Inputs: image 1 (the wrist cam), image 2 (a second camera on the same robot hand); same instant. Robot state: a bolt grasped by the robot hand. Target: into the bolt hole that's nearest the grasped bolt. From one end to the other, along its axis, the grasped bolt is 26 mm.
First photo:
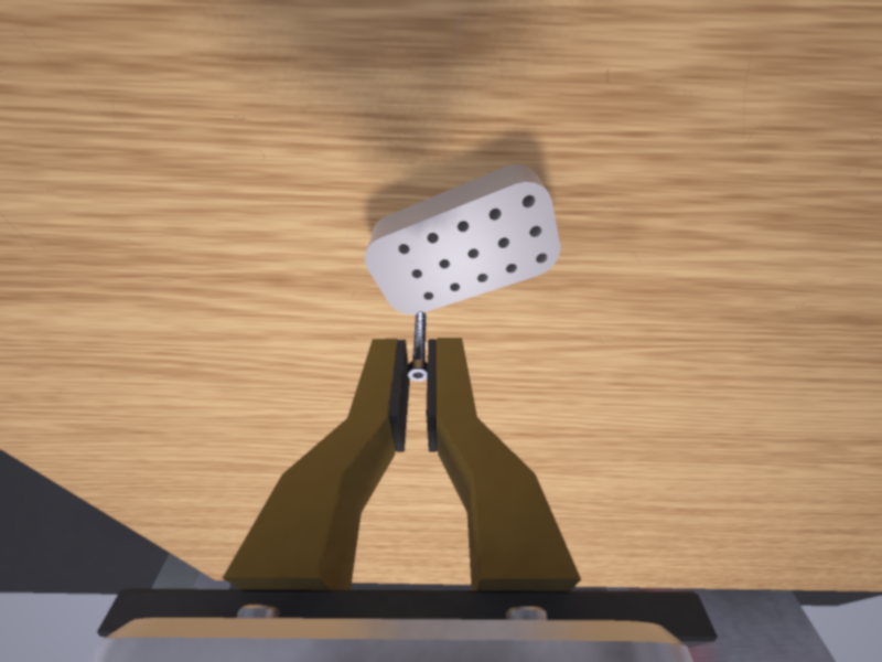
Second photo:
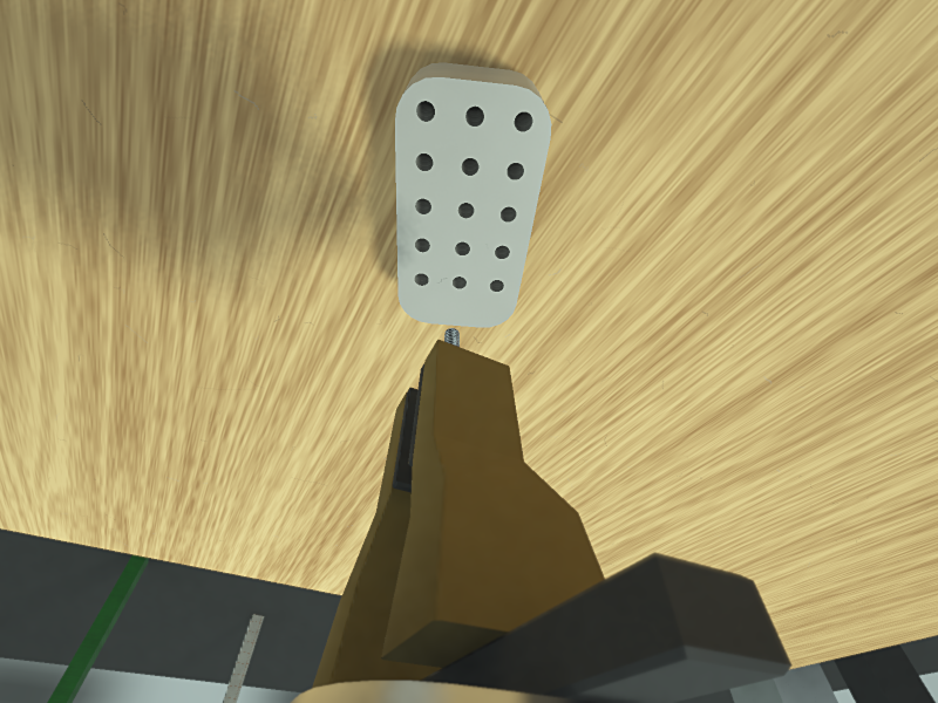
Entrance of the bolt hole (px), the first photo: [417, 273]
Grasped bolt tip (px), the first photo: [421, 315]
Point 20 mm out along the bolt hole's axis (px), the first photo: [414, 303]
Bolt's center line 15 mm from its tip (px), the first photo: [419, 347]
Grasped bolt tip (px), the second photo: [452, 333]
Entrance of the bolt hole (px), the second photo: [459, 282]
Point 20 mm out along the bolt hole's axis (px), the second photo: [457, 321]
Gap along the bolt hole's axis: 30.1 mm
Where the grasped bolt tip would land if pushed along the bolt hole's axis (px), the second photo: [455, 272]
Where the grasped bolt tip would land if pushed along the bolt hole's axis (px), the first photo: [423, 267]
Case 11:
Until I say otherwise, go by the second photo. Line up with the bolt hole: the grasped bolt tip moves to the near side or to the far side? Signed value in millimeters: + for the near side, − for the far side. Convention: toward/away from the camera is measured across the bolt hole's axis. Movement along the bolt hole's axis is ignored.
-3.7
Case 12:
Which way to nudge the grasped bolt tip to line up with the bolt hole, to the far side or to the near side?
Far side
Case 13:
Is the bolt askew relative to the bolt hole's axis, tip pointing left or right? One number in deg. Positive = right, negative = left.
-2
